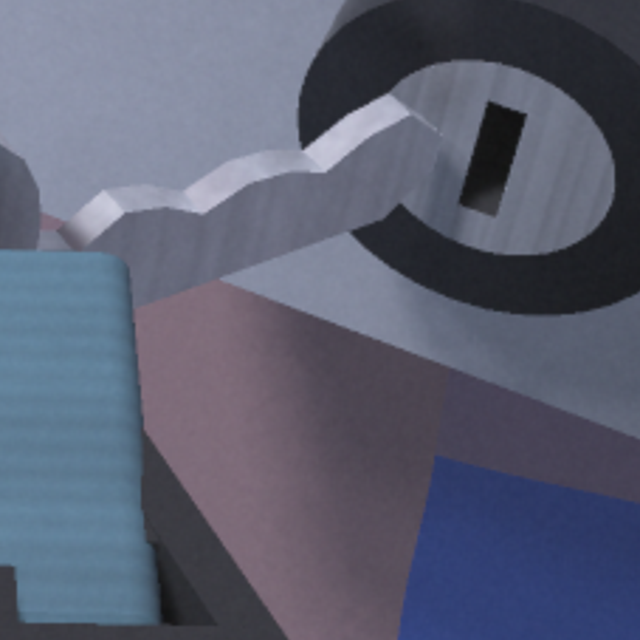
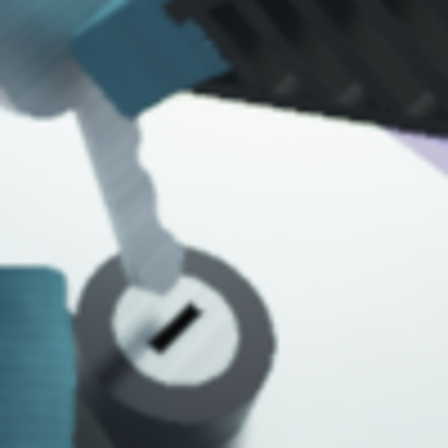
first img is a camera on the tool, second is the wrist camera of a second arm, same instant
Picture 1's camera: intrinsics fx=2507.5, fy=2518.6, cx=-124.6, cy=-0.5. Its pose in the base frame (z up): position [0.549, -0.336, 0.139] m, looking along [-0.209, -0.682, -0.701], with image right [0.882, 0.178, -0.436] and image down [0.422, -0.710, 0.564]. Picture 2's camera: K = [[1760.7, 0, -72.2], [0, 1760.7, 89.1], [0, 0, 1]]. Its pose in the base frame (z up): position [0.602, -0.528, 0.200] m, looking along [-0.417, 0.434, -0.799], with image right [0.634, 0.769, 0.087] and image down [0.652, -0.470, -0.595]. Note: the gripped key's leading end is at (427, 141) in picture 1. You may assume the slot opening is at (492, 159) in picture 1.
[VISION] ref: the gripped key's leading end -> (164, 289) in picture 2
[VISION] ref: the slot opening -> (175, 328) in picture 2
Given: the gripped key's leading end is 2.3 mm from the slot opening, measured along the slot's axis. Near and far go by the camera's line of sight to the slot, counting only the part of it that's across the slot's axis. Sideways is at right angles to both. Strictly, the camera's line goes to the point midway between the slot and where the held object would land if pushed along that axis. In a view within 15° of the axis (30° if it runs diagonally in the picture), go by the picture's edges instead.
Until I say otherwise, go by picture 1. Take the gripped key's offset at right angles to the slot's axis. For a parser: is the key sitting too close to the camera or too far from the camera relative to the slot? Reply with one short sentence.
It is too close to the camera.

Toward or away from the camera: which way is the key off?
Toward the camera

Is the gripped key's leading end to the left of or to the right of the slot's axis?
left

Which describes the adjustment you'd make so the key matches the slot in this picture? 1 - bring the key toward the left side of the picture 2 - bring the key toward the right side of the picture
2

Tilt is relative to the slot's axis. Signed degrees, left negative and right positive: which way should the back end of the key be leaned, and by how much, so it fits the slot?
+35°

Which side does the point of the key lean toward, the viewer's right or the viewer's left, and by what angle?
The viewer's right, 35°
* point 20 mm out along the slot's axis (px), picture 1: (389, 397)
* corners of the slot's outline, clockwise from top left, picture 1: (487, 99), (527, 113), (496, 218), (457, 204)
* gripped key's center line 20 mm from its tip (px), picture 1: (135, 243)
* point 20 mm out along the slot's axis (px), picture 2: (214, 234)
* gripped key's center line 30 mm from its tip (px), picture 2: (91, 62)
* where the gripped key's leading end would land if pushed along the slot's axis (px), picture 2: (160, 299)
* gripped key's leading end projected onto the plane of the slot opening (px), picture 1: (438, 116)
